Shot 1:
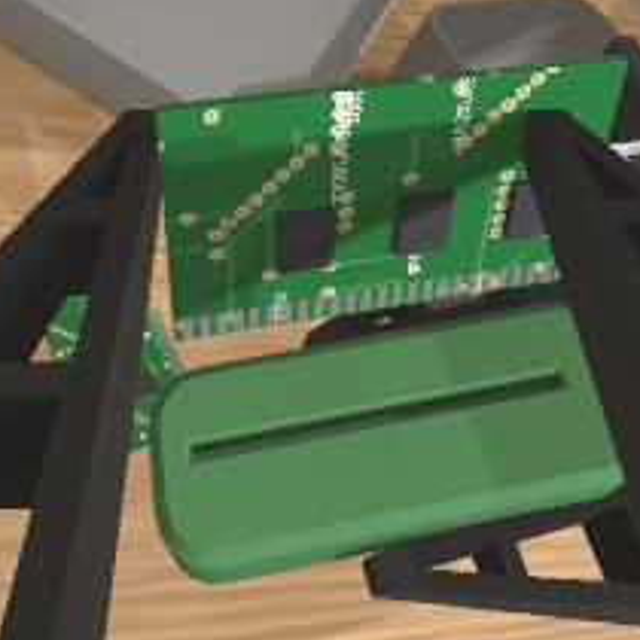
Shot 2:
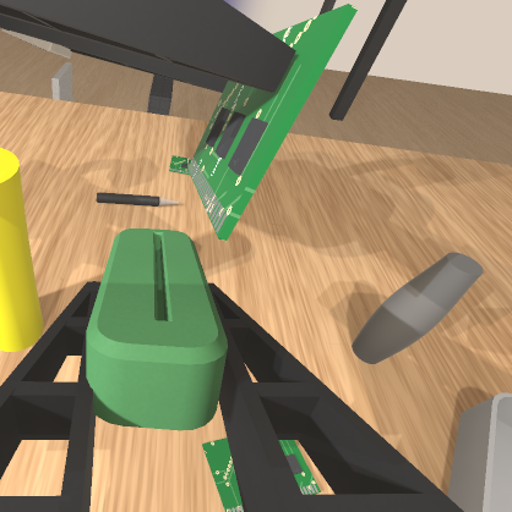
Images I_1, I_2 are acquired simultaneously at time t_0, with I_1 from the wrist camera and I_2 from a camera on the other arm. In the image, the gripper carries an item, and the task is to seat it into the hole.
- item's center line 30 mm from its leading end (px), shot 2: (270, 56)
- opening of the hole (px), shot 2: (160, 264)
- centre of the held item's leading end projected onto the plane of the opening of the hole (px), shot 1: (368, 354)
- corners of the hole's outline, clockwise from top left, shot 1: (190, 442), (557, 370), (563, 385), (192, 459)
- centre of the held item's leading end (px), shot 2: (201, 195)
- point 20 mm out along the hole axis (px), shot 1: (394, 364)
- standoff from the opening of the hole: 18.0 mm
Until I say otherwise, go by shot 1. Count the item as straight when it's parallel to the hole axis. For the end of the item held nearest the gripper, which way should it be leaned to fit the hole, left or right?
right
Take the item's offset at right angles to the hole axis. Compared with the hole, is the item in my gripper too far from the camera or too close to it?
It's too far from the camera.
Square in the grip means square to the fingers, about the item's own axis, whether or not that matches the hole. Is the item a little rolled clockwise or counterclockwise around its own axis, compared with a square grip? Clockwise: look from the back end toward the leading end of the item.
counterclockwise
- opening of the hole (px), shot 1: (380, 413)
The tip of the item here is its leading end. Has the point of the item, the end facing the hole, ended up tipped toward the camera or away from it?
Toward the camera
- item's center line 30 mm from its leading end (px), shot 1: (399, 113)
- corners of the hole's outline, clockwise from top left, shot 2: (155, 232), (161, 233), (168, 318), (157, 318)
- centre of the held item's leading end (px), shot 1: (379, 304)
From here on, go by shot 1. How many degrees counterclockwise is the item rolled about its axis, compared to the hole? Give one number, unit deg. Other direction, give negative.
1
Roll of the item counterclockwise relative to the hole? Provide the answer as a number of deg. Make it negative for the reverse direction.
1
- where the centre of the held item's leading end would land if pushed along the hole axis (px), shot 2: (192, 266)
